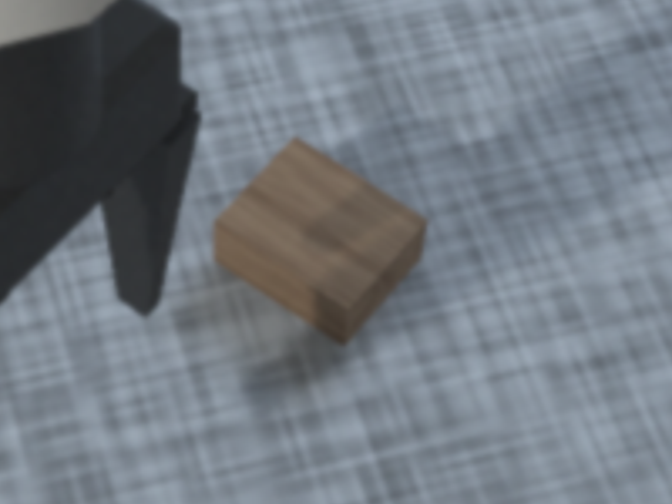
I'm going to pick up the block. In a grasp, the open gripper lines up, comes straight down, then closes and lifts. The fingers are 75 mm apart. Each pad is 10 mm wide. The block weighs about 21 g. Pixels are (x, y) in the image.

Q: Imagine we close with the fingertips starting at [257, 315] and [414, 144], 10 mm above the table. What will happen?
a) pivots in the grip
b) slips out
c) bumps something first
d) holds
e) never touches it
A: d
